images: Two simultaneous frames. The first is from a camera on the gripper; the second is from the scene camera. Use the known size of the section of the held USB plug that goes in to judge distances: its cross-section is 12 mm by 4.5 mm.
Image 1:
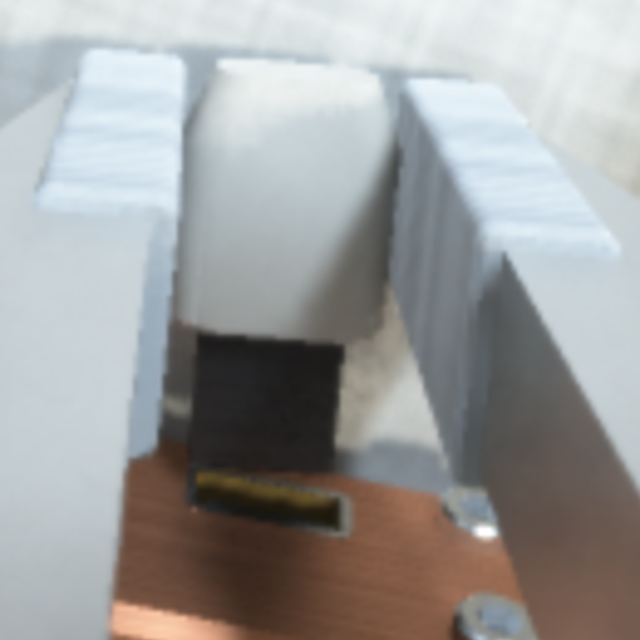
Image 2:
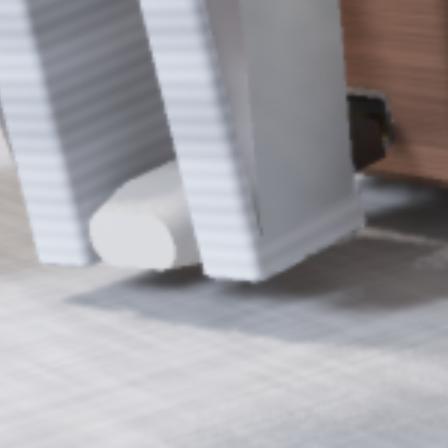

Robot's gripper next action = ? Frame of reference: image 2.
Swing the held USB plug's tail end 7 degrees up in the image and 4 degrees away from the camera, pivoting on its tip. Roll it 3 degrees clockwise, as seen from its tail end. Shift the held USB plug 2.1 mm up in the image and 0.9 mm away from the camera. Then guide it straight in.
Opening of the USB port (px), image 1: (269, 501)
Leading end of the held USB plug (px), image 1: (258, 459)
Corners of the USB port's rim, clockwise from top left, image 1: (198, 470), (341, 499), (342, 532), (194, 502)
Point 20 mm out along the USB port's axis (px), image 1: (317, 279)
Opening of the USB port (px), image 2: (351, 114)
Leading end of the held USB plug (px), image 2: (345, 136)
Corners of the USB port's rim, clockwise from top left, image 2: (314, 89), (384, 98), (389, 140), (319, 130)
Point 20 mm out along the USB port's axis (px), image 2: (212, 155)
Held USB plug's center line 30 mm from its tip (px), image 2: (152, 230)
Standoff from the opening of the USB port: 2.4 mm
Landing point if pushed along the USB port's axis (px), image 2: (361, 131)
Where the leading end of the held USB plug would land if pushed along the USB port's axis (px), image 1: (252, 485)
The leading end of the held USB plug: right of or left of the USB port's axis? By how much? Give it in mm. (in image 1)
Left, 1.6 mm
